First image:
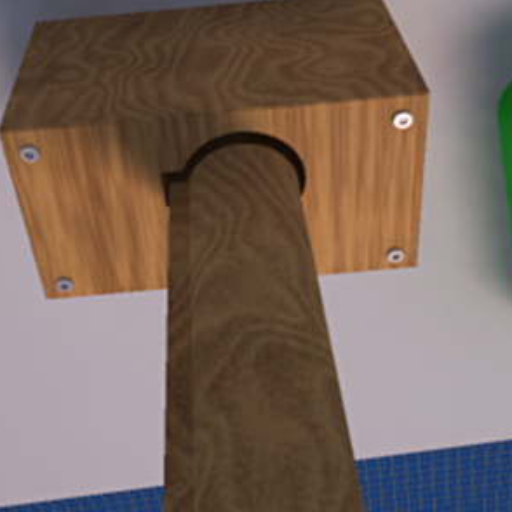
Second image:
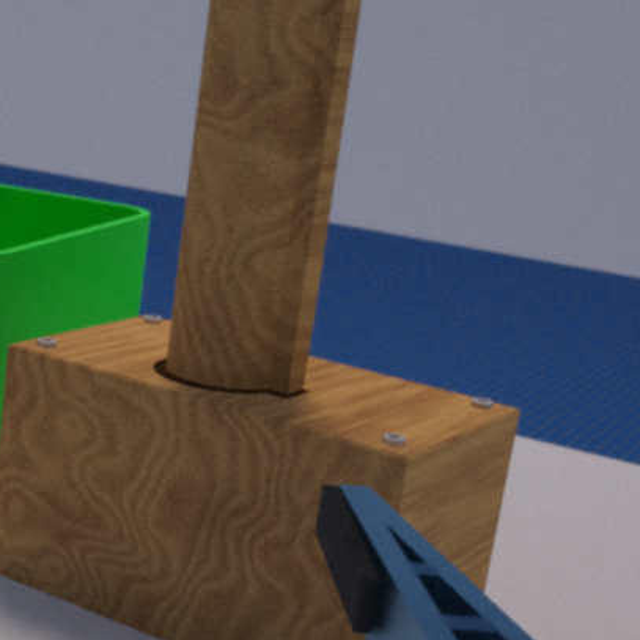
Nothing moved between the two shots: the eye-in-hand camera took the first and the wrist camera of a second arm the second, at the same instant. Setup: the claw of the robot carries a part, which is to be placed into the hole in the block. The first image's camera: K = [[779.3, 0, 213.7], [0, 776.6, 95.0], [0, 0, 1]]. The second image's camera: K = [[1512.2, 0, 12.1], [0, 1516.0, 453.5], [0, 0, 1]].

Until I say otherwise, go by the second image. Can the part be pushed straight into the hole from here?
Yes. It's lined up and straight, so push it straight in.

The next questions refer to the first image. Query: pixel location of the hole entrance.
[243, 182]

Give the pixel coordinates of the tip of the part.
[243, 188]

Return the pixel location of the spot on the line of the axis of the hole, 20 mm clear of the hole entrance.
[250, 248]

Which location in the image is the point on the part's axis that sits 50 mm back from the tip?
[264, 387]

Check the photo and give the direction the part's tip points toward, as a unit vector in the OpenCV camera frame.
[-0.04, -0.53, 0.85]

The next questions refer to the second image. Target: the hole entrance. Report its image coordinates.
[221, 374]

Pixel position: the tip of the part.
[225, 372]

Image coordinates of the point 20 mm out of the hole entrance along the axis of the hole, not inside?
[234, 272]

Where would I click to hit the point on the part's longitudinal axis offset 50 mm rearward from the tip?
[260, 110]

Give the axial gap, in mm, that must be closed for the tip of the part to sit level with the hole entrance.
0 mm

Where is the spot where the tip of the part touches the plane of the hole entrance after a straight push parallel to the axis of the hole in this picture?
[225, 373]

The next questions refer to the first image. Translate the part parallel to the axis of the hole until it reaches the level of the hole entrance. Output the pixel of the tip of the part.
[243, 187]
